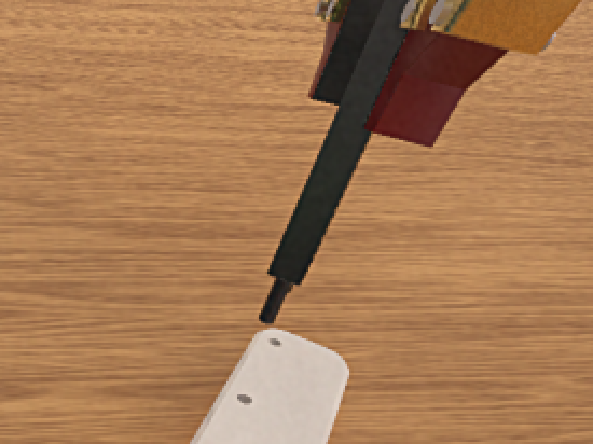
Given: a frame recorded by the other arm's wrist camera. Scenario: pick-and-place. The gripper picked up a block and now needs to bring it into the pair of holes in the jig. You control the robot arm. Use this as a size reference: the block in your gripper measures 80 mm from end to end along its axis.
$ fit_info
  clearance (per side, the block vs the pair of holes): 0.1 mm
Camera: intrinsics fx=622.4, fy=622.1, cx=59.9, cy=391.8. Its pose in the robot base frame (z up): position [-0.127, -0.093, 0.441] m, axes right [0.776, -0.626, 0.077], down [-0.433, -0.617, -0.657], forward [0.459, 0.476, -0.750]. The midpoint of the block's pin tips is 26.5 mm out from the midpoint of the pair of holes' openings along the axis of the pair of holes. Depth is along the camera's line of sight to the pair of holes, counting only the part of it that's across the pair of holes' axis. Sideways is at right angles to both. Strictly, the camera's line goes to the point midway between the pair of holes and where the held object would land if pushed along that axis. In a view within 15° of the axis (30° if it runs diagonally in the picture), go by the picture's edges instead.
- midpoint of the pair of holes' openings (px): (260, 368)
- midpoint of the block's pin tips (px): (275, 305)
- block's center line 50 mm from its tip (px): (350, 138)
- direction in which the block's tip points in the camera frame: [-0.24, 0.84, 0.49]
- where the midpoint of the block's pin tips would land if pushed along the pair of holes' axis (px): (245, 370)
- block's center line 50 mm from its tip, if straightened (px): (348, 143)

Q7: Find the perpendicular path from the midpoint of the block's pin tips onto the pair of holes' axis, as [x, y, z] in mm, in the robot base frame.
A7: [5.9, -2.2, -0.8]

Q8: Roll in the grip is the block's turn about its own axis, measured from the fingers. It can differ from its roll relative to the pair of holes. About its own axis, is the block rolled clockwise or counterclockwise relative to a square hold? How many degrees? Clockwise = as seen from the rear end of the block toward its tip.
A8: clockwise, 20.5 degrees

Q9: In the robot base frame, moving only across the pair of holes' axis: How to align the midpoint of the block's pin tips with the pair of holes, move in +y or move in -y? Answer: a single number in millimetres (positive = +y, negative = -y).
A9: -2.2

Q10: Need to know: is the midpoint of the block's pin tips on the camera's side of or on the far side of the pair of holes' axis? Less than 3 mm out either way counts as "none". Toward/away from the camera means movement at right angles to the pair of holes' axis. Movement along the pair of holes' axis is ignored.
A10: camera's side

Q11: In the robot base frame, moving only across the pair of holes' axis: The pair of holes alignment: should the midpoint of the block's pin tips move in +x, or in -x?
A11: +x

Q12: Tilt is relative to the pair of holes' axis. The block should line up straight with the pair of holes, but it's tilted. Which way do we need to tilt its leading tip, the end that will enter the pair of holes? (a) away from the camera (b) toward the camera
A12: a

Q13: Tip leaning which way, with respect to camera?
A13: Toward the camera.

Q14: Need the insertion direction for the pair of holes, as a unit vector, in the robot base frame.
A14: [-0.15, -0.05, -0.99]

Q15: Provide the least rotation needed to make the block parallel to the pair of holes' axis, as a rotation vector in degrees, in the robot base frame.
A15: [5, -11, 0]
